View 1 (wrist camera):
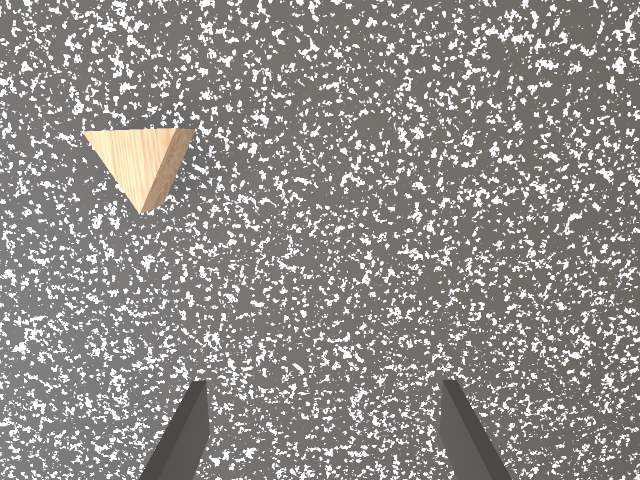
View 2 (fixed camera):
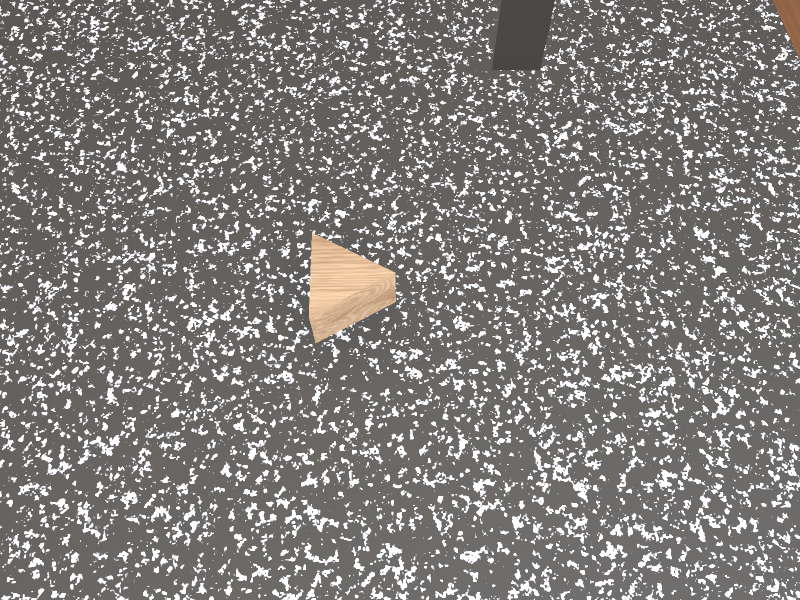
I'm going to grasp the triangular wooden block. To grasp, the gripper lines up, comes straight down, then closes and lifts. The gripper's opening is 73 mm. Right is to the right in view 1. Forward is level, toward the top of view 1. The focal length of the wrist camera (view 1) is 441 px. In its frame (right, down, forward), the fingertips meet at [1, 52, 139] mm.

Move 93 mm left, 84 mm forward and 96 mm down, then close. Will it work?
Yes.

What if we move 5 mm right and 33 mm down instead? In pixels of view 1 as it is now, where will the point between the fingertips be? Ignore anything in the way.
[337, 355]

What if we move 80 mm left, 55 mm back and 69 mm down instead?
[163, 422]
